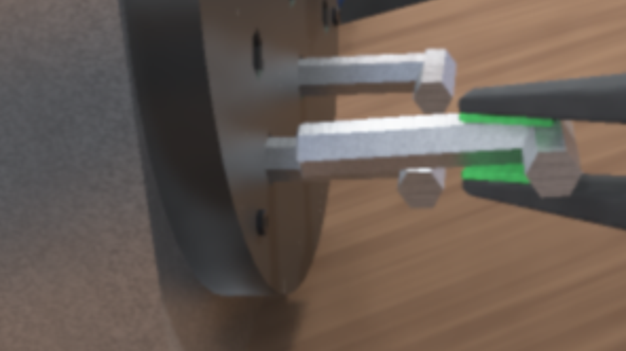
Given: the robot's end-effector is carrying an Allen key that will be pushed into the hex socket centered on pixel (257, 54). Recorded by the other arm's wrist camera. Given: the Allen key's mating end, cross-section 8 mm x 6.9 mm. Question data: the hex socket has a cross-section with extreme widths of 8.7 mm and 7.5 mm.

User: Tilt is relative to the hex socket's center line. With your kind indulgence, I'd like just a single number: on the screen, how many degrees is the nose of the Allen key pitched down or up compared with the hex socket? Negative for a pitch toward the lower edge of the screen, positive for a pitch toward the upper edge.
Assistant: -2°

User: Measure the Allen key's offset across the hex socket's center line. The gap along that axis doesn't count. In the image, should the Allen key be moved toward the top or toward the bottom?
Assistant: Top

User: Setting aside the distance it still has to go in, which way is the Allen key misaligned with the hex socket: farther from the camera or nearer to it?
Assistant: Nearer

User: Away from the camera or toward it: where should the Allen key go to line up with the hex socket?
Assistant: Away from it

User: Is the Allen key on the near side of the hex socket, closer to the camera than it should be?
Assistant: Yes
